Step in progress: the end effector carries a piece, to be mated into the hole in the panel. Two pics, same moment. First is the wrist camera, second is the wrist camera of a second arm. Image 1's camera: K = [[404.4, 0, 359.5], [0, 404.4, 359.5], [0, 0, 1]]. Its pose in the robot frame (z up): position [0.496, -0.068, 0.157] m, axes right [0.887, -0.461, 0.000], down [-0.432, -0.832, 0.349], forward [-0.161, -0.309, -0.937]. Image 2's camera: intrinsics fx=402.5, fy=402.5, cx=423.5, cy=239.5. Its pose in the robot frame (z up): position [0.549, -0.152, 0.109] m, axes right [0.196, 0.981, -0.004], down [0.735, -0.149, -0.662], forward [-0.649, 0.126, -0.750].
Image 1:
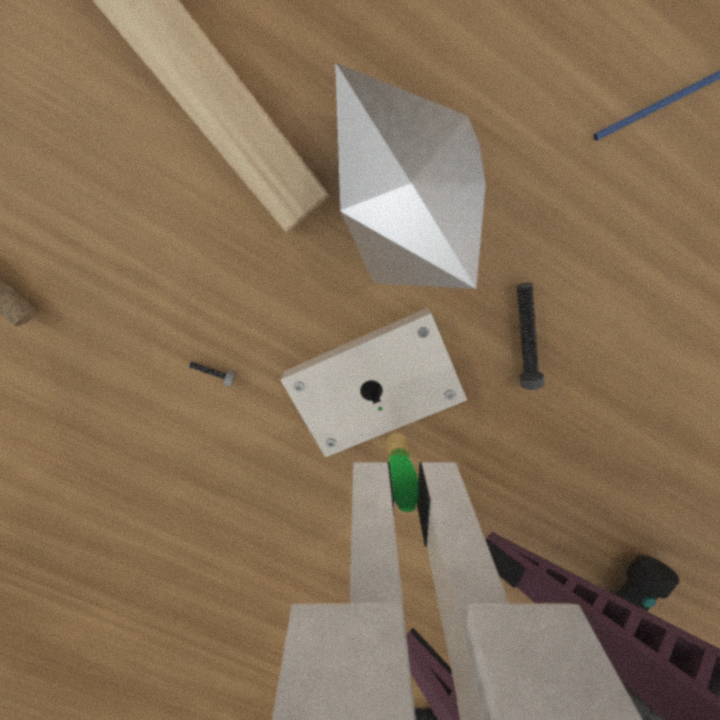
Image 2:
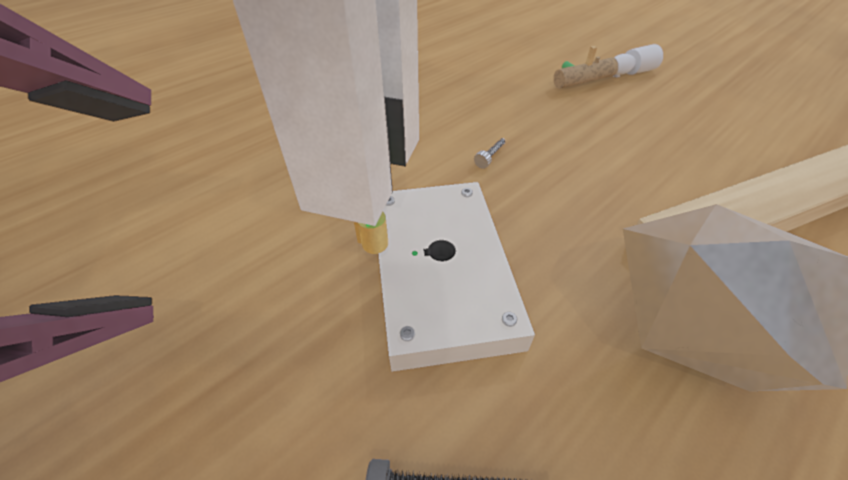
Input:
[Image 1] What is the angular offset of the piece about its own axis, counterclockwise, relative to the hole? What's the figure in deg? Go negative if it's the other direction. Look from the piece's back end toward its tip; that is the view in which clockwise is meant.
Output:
-25

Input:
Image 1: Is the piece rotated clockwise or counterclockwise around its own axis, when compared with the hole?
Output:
Clockwise

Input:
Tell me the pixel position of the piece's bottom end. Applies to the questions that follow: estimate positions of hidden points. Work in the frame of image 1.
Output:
(396, 441)

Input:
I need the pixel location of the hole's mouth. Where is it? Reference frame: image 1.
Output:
(371, 390)

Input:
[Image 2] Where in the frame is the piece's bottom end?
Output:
(375, 244)

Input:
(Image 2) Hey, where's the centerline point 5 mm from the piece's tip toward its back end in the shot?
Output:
(373, 232)

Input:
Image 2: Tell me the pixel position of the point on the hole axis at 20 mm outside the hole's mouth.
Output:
(443, 205)

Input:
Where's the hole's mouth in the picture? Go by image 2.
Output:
(441, 250)

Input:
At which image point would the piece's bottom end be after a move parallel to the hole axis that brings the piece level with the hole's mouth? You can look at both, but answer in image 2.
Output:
(377, 261)

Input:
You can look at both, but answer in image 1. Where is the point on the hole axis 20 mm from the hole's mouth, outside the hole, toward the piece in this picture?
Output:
(372, 414)

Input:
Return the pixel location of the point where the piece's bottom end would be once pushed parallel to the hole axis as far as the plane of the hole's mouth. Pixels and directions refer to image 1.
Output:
(394, 430)

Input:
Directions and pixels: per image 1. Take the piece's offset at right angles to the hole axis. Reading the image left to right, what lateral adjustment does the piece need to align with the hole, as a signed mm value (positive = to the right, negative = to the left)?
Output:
-7.7 mm

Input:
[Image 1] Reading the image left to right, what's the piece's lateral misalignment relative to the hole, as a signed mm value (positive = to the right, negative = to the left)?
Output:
+7.7 mm

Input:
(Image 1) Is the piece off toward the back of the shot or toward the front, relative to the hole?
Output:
Toward the back

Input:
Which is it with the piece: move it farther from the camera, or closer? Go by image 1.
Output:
Move it closer to the camera, 19.2 mm.

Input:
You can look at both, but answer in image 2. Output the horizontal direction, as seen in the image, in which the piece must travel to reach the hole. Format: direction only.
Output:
right

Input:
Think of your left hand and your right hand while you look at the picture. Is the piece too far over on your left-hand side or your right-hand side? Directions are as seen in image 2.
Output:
It's too far over on the left-hand side.
